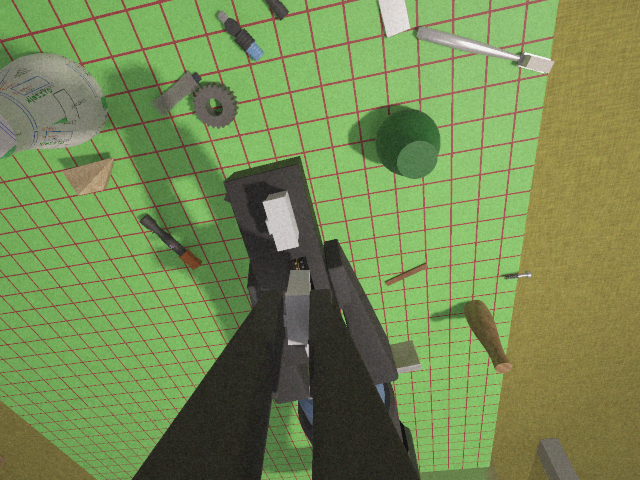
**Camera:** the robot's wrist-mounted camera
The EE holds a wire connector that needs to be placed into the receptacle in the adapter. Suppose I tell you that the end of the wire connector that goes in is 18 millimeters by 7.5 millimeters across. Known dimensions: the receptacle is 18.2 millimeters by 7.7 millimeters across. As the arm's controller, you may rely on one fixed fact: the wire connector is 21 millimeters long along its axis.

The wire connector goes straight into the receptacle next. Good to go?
Not yet. Turn the wire connector 13° counterclockwise, as seen from its rear end. Then guide it straight in.
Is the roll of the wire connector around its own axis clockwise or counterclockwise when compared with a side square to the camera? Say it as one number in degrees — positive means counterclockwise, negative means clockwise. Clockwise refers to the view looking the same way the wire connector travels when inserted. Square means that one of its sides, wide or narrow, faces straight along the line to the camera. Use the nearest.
+6
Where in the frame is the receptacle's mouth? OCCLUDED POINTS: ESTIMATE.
[302, 277]
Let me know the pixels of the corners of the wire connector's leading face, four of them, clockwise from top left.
[290, 269], [309, 269], [311, 309], [292, 310]
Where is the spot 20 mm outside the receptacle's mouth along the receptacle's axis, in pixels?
[300, 301]
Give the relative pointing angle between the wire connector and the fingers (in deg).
0°
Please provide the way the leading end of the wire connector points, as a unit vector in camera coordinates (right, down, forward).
[-0.01, -0.35, 0.94]
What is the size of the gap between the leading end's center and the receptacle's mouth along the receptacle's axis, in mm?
11.2 mm
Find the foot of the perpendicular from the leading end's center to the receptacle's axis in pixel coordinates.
[301, 290]
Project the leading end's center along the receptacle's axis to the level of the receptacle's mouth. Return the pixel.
[301, 277]
